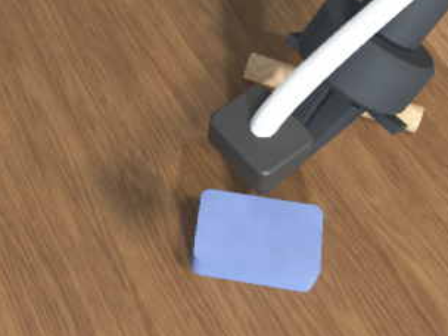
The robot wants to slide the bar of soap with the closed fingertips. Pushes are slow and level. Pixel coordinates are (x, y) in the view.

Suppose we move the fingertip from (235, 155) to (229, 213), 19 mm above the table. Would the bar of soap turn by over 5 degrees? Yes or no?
Yes
